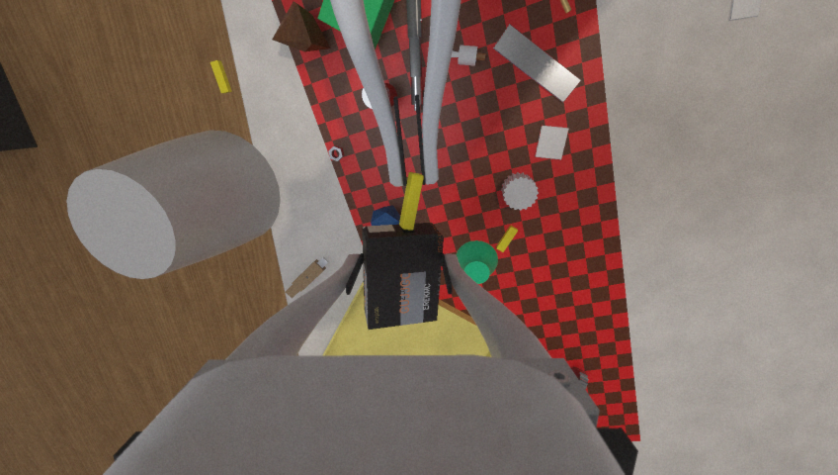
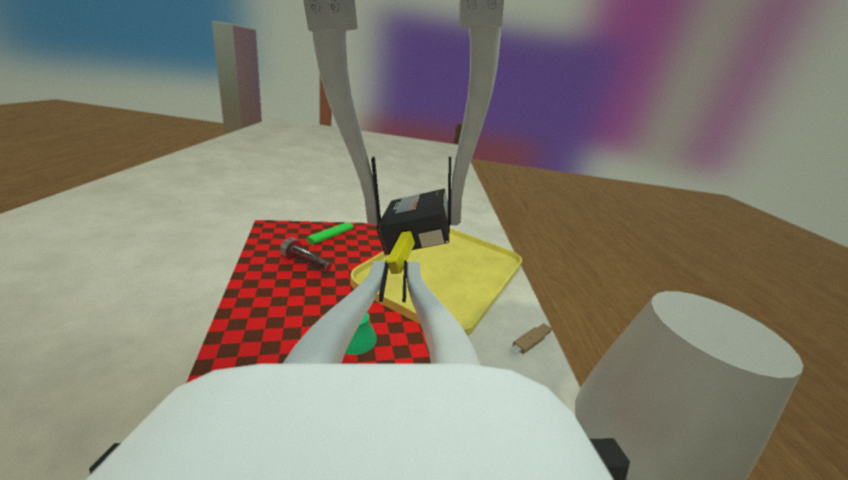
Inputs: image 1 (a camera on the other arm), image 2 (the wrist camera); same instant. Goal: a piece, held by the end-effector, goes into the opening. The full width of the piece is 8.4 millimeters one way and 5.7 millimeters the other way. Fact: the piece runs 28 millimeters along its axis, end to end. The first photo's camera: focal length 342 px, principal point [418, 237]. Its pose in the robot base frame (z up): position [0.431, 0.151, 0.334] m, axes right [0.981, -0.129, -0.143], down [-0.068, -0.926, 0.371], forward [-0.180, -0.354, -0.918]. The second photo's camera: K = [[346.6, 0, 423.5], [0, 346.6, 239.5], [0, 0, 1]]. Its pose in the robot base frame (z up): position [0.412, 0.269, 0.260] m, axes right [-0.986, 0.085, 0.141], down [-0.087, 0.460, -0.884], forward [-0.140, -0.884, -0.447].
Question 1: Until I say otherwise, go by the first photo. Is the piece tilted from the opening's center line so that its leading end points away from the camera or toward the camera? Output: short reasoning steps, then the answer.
If it were straight, the piece would be seen about 67° from end-on
It's seen about 78° from end-on
Its rear end leans 78 - 67 = 11° away from the camera, so its leading end points toward the camera
So: toward
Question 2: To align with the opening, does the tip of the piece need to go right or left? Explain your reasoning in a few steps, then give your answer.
Leading end at [405, 227], opening at [407, 229]
Gap along the axis ≈ 1.1 mm
Pushed straight in, it lands at [405, 229]
Its miss has a component of 1.7 px left
Scale that way ≈ 1.95 px/mm
Offset = 1.7 / 1.95 = 0.9 mm
So: right
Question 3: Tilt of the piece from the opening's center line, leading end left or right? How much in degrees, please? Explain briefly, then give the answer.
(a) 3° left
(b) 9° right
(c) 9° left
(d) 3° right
Leading end at [405, 227]
20 mm back along its center line: [413, 189]
If it were straight, that would be at [407, 190]
The difference has a component of 6.3 px right
At about 2.04 px/mm, that's 6.3 / 2.04 = 3.1 mm
Its rear end leans asin(3.1 / 20) = 9° that way, so its leading end points left
So: c
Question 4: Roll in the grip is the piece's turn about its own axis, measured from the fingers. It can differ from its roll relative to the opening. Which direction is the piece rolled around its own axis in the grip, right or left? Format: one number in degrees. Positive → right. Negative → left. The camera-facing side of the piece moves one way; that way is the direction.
19
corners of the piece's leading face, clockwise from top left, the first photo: [399, 225], [408, 226], [412, 230], [403, 229]
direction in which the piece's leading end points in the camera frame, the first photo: [-0.19, 0.95, 0.23]
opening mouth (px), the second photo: [407, 238]
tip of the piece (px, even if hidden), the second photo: [408, 237]
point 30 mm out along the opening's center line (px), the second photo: [399, 262]
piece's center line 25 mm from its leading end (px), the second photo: [395, 264]
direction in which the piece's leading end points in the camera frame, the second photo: [0.24, -0.56, 0.80]
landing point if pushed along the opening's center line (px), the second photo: [408, 236]
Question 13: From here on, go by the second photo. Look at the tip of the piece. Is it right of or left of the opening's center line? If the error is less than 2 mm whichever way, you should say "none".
none
